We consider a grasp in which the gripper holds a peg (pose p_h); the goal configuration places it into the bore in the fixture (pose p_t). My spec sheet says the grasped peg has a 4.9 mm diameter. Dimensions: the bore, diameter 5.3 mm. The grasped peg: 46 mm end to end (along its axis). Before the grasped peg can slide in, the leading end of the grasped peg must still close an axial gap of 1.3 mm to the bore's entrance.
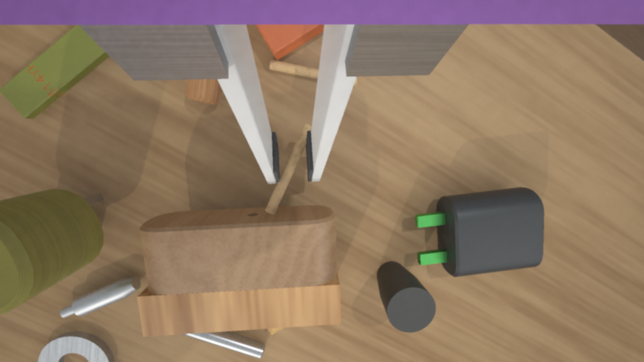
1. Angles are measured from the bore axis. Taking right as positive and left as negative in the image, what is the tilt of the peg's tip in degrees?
-27°

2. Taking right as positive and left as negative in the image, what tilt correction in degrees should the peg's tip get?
27°

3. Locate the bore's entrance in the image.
(252, 214)

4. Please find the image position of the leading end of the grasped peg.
(269, 212)

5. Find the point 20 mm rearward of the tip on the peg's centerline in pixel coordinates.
(286, 174)

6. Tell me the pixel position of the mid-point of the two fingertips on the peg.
(293, 164)

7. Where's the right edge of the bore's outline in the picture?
(258, 214)

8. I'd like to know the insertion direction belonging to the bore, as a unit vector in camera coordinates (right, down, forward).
[0.04, 0.98, 0.17]

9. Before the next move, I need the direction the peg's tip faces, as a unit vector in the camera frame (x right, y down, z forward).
[-0.42, 0.90, 0.09]

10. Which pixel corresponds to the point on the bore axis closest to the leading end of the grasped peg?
(252, 212)

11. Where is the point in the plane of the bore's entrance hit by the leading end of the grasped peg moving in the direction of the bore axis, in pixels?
(270, 214)
